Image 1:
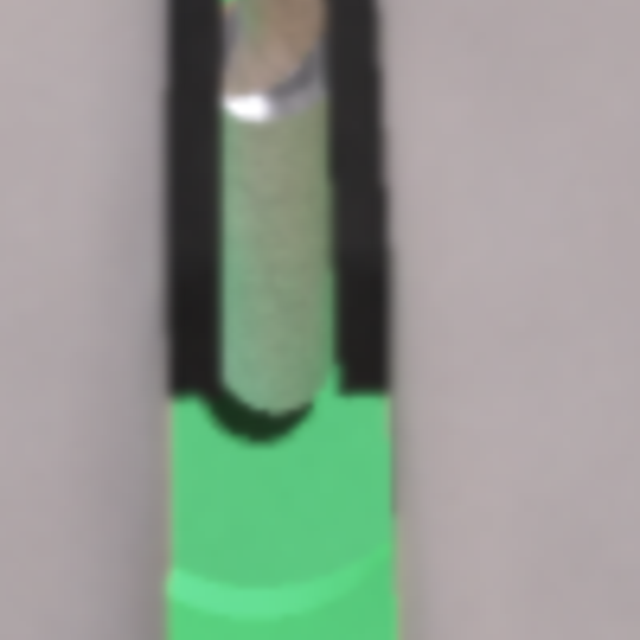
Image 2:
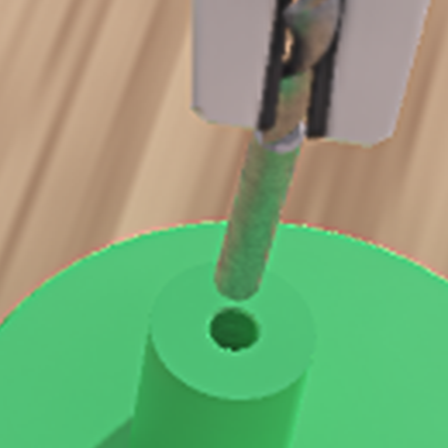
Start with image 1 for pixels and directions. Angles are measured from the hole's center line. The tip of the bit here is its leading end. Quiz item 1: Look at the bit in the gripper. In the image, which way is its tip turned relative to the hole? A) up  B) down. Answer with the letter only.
B
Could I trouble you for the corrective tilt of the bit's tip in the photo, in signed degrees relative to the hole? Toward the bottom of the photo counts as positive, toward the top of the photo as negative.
-11°
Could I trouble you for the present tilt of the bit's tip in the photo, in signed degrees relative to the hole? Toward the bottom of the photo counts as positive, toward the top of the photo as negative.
+11°
